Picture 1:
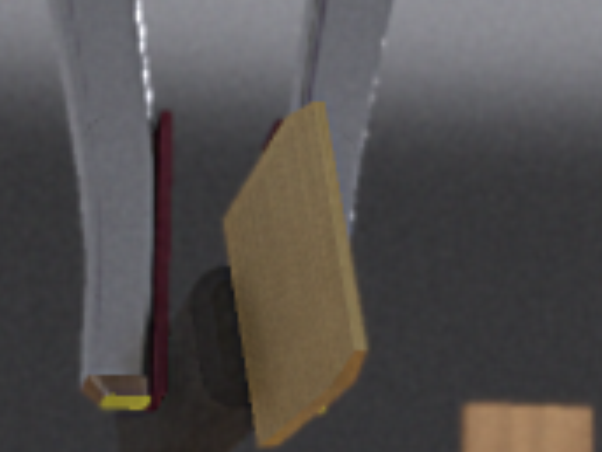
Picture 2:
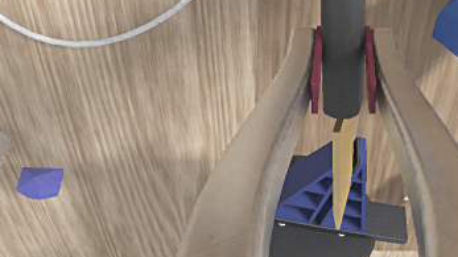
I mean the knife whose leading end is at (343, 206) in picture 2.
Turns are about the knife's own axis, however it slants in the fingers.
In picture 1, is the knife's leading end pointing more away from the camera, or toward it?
toward

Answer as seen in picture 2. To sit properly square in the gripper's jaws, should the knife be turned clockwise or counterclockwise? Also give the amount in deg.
counterclockwise, 10 degrees
